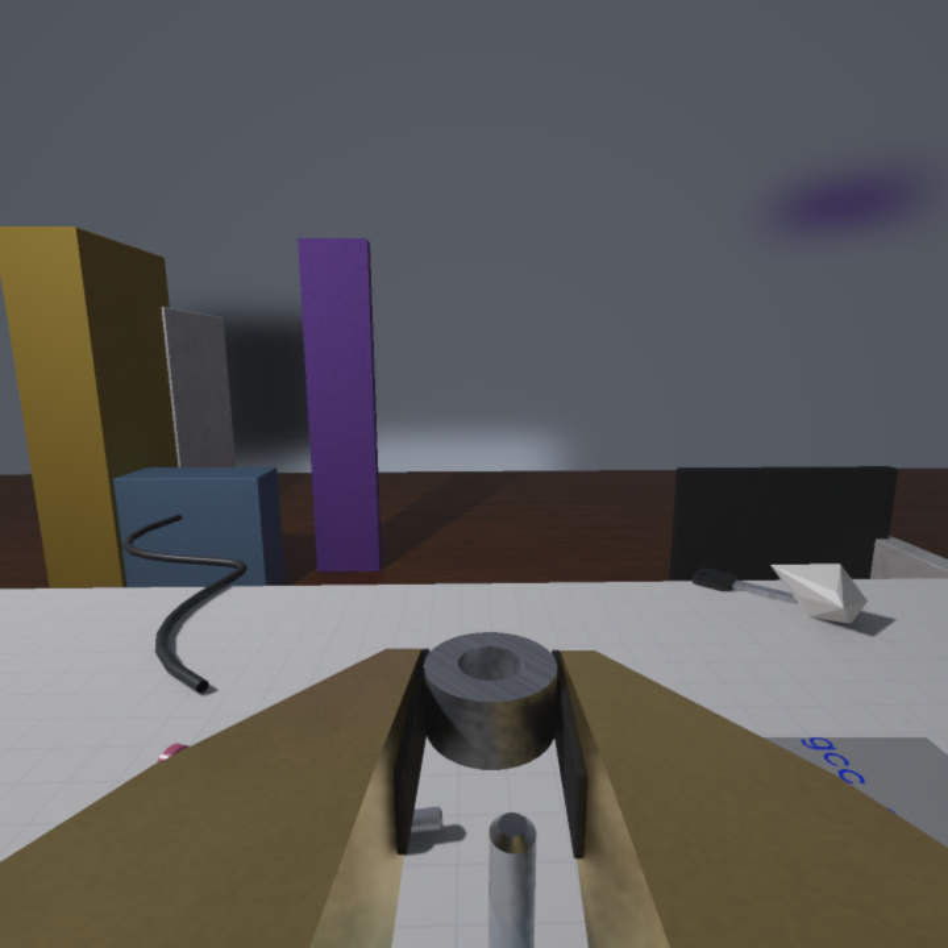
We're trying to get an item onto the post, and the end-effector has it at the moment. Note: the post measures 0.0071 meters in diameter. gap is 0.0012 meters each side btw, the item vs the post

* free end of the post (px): x=512, y=824
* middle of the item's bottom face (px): x=490, y=725
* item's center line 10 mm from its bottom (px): x=490, y=662
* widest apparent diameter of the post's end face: 29 px
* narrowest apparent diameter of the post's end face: 24 px
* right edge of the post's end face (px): x=527, y=824
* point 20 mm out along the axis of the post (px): x=514, y=703
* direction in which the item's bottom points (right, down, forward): [0.00, 0.99, 0.14]
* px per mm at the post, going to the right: 6.7
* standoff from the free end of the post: 14.4 mm
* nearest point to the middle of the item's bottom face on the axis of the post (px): x=513, y=738
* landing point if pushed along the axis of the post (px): x=490, y=808
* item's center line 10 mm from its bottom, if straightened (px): x=490, y=664

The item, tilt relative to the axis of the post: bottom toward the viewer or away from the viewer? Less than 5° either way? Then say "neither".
neither

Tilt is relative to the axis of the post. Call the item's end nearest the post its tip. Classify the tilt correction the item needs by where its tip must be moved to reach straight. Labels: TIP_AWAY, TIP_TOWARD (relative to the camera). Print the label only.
TIP_AWAY

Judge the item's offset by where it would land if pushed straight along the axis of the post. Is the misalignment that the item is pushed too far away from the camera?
Yes

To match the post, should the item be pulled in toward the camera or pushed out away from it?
Pulled in

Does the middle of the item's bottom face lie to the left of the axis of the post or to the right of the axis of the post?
left

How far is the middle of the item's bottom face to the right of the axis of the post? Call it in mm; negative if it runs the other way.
-3.4
